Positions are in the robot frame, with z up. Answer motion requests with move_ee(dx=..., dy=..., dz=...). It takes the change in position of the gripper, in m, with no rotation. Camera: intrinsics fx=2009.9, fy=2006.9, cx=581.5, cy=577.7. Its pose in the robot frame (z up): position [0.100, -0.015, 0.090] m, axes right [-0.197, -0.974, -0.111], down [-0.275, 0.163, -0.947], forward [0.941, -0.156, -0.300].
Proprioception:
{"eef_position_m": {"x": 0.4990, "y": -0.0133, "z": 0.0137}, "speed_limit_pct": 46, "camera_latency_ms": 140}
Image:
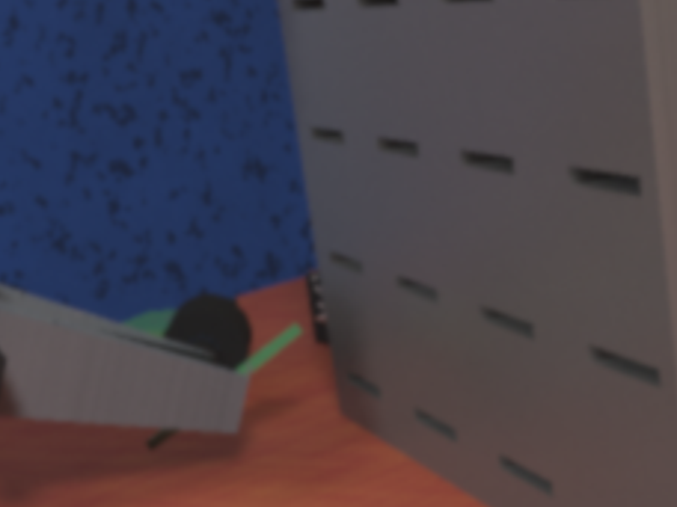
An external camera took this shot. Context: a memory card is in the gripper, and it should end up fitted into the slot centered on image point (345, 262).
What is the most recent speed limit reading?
46%
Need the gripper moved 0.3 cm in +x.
move_ee(dx=0.0030, dy=0.0000, dz=0.0000)
